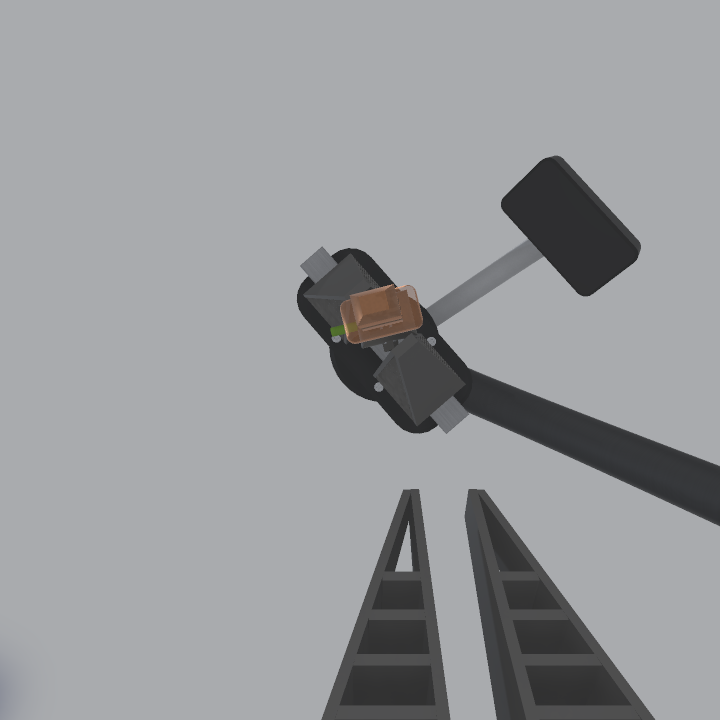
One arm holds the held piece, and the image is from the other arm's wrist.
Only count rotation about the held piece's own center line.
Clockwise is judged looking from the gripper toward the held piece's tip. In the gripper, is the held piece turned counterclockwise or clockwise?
Counterclockwise
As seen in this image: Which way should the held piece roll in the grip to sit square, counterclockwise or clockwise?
Counterclockwise
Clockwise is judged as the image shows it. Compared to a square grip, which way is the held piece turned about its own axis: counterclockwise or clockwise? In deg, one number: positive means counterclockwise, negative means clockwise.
-27
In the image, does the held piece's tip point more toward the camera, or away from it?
Toward
